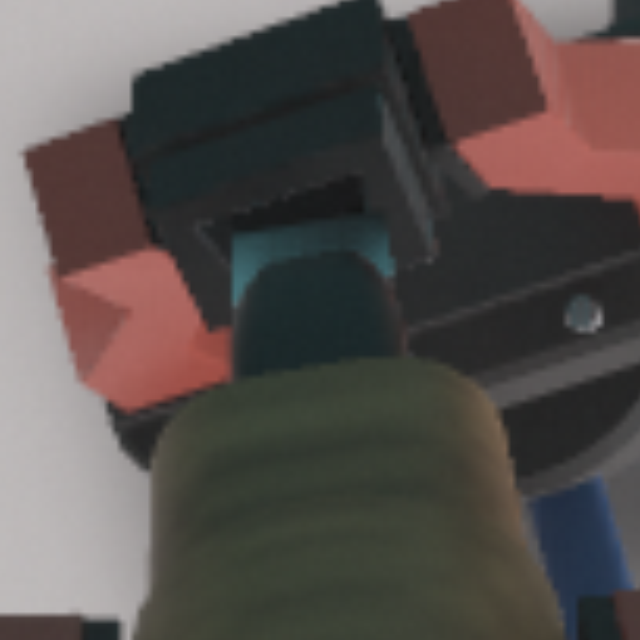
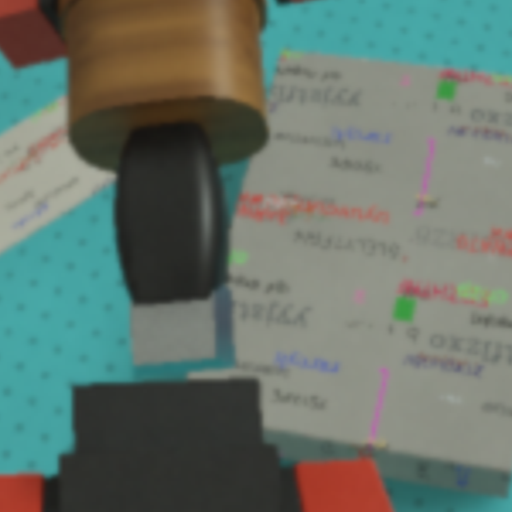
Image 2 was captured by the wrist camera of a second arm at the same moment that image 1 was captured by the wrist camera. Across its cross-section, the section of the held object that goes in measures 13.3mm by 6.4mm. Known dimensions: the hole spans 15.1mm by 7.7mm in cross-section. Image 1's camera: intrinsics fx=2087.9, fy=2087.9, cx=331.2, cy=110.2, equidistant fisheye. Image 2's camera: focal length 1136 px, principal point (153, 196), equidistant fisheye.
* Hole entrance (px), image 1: (294, 236)
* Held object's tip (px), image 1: (313, 250)
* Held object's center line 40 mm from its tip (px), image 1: (340, 563)
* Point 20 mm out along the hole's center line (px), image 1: (303, 371)
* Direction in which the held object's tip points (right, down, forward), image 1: [-0.05, -0.50, 0.86]
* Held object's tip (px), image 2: (178, 367)
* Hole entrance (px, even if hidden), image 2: (166, 393)
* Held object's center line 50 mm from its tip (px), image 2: (163, 17)
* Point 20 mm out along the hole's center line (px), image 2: (160, 241)
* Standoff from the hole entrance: 3.3 mm
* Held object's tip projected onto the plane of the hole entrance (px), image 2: (179, 393)
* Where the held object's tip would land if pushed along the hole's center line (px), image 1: (311, 230)

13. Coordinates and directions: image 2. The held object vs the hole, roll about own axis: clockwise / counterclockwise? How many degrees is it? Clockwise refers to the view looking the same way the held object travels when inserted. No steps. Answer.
Clockwise, 11 deg

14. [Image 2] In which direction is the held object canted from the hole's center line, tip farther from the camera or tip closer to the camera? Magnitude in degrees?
Farther, 1 deg

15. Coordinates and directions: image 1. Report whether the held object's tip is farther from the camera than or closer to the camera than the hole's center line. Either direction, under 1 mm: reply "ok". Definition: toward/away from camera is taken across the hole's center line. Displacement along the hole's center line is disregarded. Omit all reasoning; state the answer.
ok
